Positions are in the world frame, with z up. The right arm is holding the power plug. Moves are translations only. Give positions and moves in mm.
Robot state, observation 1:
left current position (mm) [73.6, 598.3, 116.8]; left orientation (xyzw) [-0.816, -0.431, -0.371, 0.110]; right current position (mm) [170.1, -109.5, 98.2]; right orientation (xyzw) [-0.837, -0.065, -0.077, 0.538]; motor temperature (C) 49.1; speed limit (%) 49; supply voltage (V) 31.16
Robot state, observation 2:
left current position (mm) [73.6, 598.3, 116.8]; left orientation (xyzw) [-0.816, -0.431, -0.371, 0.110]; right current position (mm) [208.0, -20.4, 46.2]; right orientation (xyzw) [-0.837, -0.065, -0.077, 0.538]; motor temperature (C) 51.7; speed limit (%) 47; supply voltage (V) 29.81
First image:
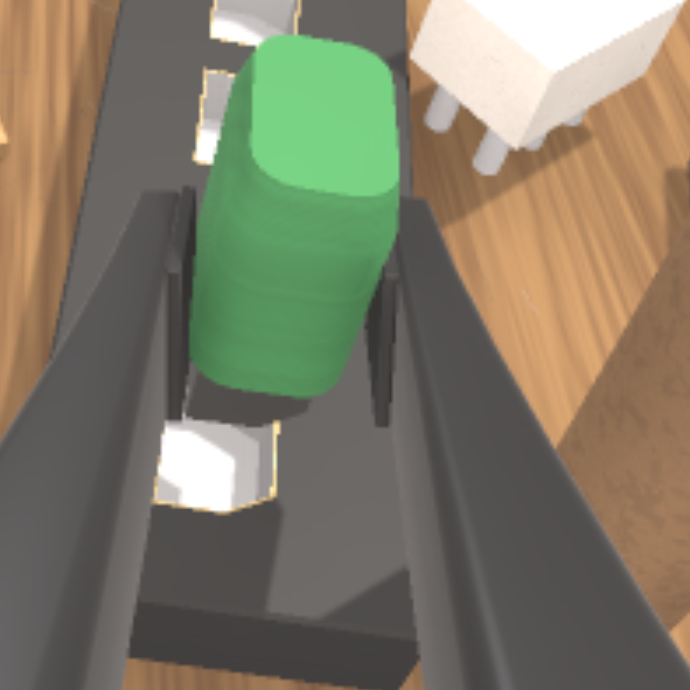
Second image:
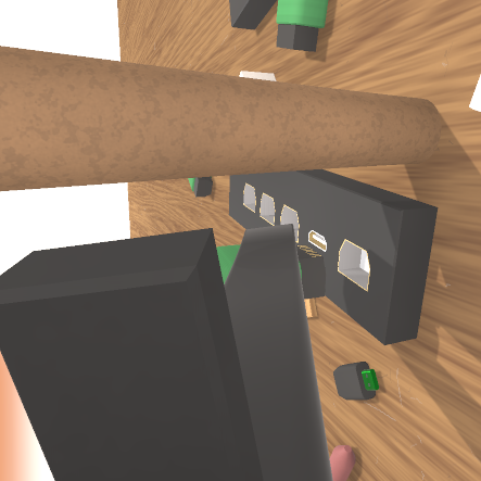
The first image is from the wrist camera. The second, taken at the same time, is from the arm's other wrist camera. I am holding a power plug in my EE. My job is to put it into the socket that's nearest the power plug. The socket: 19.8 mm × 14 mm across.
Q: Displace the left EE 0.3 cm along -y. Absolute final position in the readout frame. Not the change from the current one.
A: [73.6, 595.3, 116.8]
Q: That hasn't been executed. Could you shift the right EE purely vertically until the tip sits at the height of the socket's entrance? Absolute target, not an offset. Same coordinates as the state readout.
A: [208.0, -20.4, 28.7]
